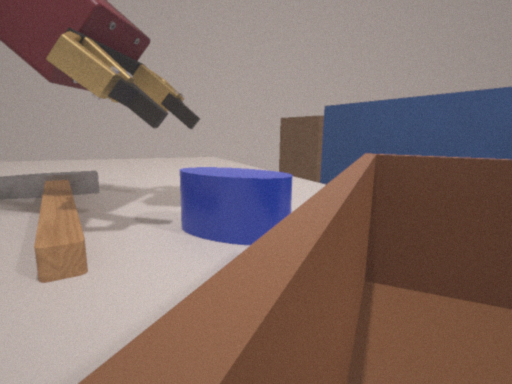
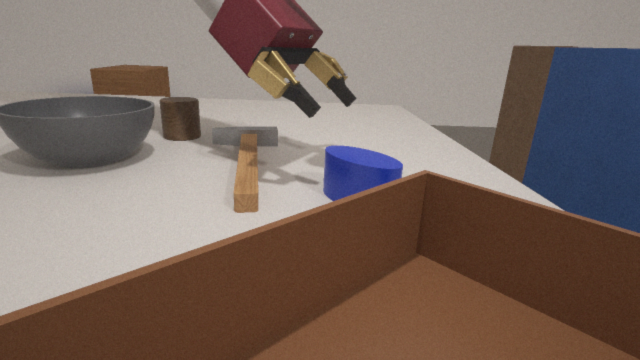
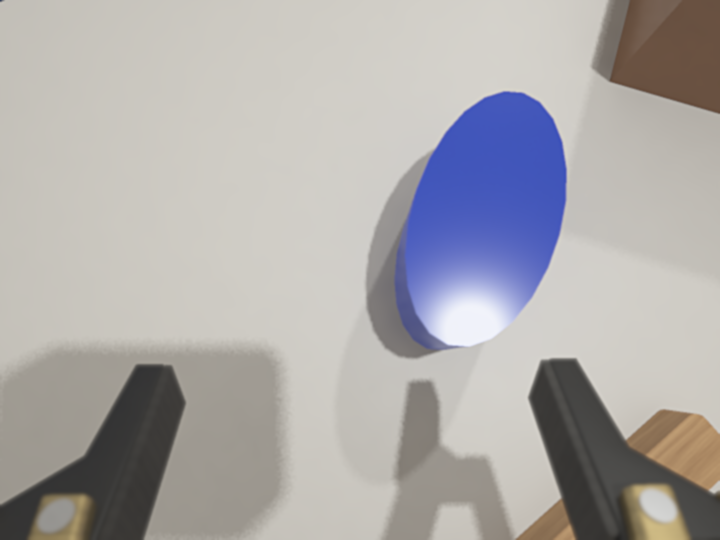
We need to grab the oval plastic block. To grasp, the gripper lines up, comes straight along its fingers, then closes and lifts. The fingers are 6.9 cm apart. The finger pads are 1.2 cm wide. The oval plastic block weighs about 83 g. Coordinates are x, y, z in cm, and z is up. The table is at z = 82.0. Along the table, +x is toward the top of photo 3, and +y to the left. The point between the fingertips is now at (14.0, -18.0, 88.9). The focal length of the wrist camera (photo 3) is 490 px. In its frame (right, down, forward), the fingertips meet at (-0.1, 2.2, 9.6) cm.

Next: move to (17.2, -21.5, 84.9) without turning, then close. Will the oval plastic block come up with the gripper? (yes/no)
yes
